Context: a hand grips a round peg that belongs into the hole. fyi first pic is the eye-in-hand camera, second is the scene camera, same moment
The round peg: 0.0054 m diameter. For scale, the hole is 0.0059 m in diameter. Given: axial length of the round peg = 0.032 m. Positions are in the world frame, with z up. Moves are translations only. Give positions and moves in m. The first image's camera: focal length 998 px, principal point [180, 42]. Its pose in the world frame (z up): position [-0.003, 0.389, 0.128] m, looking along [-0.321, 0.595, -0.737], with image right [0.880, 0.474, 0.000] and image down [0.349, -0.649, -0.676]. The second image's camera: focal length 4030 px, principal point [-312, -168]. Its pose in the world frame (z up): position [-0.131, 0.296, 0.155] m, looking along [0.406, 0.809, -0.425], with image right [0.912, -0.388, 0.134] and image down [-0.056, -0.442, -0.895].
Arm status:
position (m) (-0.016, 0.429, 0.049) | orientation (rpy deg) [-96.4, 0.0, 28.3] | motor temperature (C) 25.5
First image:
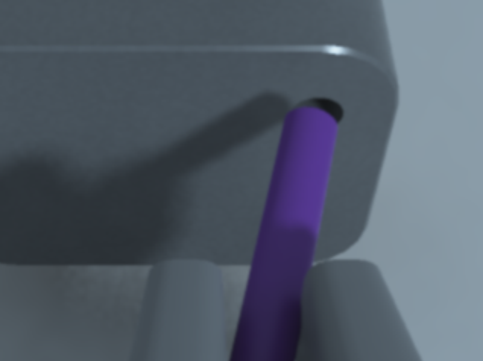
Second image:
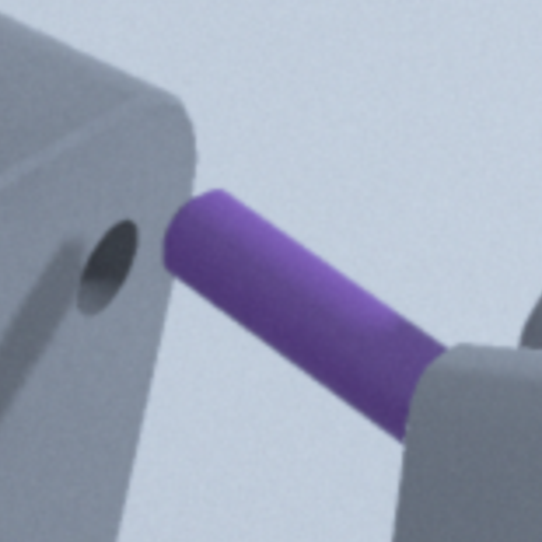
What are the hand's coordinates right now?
(-0.016, 0.429, 0.049)
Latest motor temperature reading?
25.5 C
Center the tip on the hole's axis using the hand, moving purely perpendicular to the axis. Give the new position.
(-0.015, 0.430, 0.043)
